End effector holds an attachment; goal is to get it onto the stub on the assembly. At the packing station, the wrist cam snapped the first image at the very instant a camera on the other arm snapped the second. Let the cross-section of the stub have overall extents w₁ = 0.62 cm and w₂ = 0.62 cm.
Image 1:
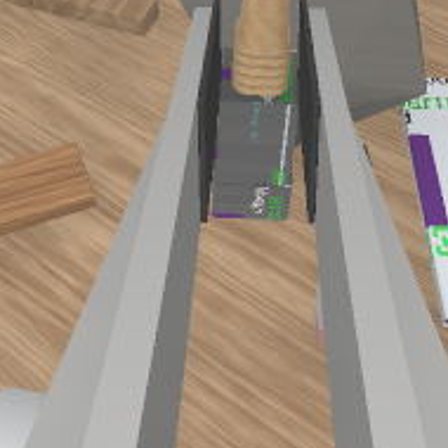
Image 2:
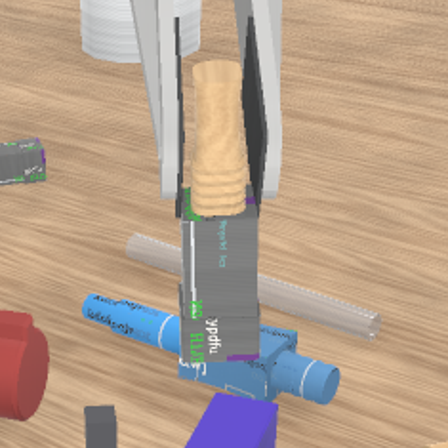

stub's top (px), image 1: (355, 154)
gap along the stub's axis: 6.7 mm
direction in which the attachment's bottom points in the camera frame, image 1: [-0.08, 0.78, 0.63]
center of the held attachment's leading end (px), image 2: (218, 341)
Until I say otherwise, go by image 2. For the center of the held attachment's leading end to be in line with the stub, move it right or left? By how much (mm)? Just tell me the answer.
24.3 mm left
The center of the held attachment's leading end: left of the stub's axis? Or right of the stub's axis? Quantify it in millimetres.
24.3 mm right
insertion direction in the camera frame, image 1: [-0.04, 0.76, 0.65]
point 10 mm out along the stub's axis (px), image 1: (360, 125)
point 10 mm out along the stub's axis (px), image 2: (98, 372)
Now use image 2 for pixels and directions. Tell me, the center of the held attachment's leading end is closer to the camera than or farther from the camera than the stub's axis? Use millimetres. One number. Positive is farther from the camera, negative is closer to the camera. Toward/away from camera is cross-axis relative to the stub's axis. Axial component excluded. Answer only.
17.3
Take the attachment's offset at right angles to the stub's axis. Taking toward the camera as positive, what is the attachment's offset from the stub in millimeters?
-17.3 mm
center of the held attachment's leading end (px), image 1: (250, 190)
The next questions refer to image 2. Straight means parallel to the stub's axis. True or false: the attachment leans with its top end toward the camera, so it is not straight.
True
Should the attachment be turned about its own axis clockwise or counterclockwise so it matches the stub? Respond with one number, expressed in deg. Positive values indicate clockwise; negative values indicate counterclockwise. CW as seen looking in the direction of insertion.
-6
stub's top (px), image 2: (100, 414)
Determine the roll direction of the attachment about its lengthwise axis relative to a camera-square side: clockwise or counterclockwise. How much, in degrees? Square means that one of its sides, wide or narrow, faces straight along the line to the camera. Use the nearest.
3° counterclockwise
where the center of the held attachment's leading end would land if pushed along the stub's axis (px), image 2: (217, 368)
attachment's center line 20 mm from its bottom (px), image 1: (256, 121)
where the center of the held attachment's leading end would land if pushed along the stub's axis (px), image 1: (250, 210)
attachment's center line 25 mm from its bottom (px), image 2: (217, 235)
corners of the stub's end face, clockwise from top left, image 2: (84, 406), (114, 404), (116, 421), (86, 423)
